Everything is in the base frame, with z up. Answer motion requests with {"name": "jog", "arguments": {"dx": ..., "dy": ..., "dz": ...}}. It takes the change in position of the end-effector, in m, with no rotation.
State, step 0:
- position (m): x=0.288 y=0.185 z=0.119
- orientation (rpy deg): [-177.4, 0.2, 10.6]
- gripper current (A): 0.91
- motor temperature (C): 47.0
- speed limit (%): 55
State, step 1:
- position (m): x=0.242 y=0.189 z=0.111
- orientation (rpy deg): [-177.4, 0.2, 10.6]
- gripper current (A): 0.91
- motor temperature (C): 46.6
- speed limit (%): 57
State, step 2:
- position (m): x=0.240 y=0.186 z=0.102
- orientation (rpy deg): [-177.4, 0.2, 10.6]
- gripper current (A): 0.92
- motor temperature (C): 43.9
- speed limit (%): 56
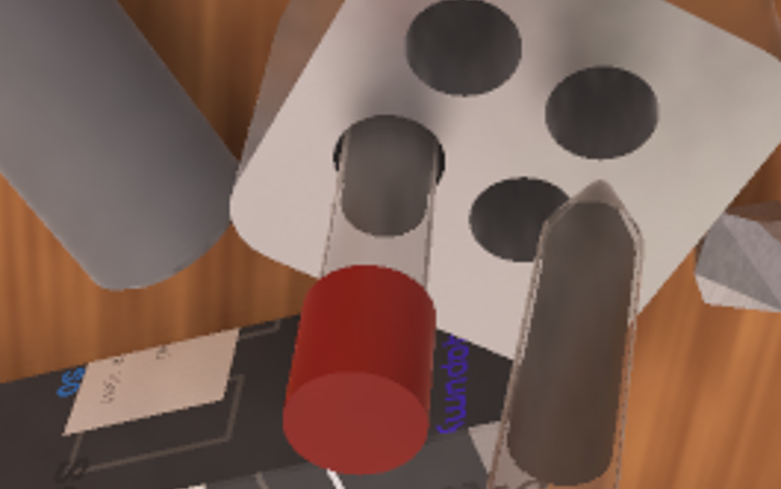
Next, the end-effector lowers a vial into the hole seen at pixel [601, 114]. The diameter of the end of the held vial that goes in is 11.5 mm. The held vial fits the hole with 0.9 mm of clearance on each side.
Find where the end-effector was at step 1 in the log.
x=0.242 y=0.189 z=0.111

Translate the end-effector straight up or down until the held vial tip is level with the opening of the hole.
{"name": "jog", "arguments": {"dx": 0.000, "dy": 0.000, "dz": -0.005}}

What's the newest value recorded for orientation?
[-177.4, 0.2, 10.6]
